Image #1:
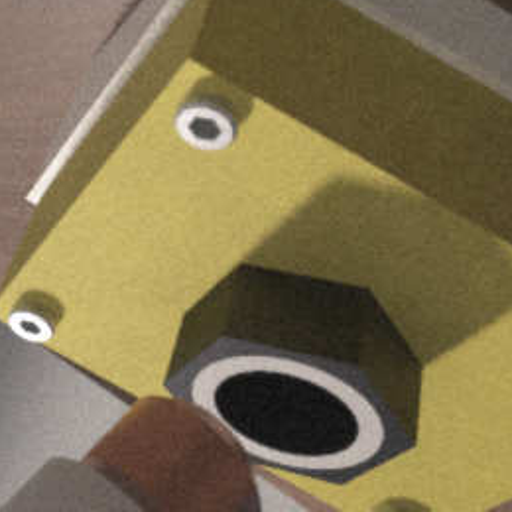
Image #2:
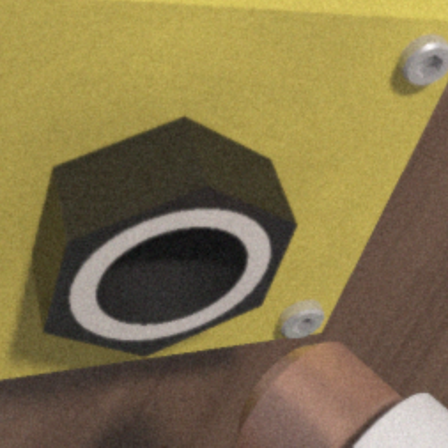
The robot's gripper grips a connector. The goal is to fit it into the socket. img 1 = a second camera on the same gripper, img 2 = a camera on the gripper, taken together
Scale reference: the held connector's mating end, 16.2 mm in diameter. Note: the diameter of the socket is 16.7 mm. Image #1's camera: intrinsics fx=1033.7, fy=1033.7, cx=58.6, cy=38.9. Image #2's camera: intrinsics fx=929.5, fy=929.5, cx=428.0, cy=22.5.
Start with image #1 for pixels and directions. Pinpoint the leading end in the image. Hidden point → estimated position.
(208, 444)
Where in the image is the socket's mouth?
(284, 414)
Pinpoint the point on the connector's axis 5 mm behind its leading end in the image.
(178, 478)
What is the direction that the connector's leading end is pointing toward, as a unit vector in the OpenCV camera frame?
[0.68, -0.47, 0.56]
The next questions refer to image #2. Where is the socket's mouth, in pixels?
(174, 277)
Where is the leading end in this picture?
(278, 389)
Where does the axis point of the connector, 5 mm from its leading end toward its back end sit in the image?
(309, 419)
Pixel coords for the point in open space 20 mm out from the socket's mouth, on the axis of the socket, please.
(219, 444)
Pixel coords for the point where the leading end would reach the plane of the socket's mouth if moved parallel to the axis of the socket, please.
(249, 302)
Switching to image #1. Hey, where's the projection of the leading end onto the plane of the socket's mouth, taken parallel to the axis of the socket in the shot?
(232, 348)
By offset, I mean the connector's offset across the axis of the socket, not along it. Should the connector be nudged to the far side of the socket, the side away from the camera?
Yes
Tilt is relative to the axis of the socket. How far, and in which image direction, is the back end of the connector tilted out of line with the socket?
24° to the left
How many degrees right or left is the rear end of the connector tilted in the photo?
24° left.
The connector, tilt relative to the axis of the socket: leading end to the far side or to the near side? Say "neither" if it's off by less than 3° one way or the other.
neither
